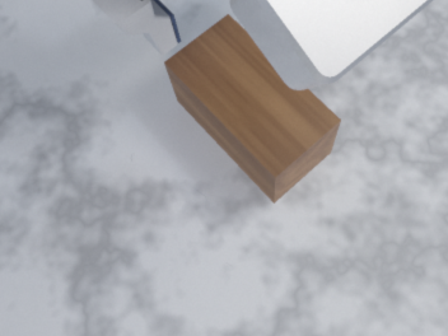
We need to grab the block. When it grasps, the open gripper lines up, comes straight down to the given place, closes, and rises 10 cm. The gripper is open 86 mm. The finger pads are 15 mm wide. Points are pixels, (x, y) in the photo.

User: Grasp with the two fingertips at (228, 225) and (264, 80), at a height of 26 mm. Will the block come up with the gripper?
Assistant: No
